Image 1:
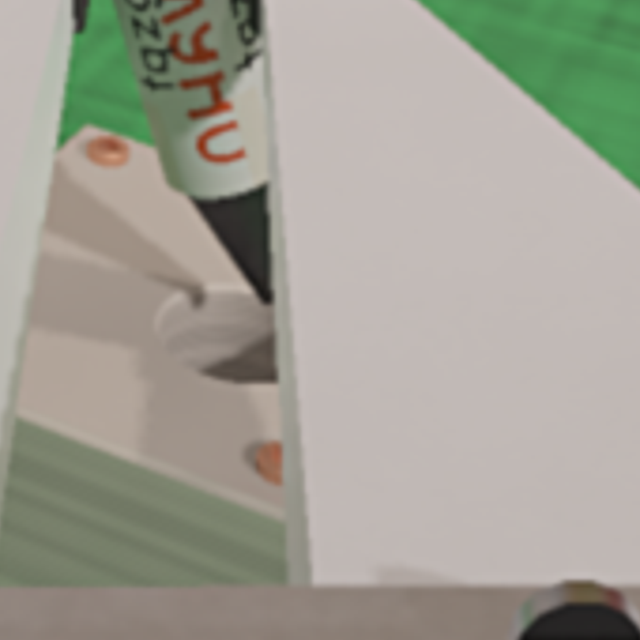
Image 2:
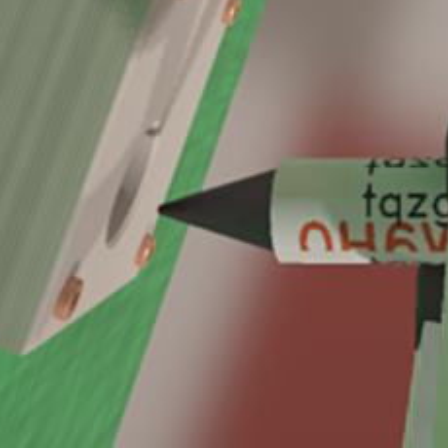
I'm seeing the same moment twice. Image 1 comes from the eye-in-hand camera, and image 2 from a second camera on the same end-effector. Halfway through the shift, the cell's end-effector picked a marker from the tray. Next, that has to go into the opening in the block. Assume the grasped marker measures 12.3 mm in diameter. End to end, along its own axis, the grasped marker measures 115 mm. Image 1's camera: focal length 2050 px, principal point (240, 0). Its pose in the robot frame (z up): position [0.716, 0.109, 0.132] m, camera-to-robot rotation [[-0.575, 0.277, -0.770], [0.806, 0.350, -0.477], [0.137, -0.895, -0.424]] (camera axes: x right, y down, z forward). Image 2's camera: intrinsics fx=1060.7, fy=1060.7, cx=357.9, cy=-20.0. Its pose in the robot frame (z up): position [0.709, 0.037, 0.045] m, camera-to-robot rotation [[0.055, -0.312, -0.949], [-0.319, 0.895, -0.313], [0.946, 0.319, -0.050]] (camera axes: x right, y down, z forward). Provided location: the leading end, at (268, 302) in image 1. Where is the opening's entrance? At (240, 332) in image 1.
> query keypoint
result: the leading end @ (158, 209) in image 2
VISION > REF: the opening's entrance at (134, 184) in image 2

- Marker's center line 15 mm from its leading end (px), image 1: (231, 167)
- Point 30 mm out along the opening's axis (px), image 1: (286, 53)
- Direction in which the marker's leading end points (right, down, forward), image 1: [0.23, 0.88, 0.42]
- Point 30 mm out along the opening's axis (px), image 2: (363, 264)
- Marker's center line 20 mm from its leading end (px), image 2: (316, 210)
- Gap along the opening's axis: 4 mm
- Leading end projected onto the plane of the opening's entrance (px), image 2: (129, 199)
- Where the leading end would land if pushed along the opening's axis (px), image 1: (262, 335)
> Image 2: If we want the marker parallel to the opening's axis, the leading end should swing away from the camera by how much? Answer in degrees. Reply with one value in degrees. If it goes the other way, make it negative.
-12
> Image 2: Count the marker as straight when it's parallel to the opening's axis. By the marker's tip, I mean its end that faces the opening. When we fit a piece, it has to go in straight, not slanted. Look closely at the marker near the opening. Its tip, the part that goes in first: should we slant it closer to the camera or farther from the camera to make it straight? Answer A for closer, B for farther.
A
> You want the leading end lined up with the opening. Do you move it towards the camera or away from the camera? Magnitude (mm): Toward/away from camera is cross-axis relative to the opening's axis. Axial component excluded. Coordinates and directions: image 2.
Towards, 1 mm
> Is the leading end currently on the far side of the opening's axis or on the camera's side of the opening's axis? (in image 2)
Far side
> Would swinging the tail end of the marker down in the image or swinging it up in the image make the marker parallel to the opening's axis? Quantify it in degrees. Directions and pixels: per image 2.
Down, 18°
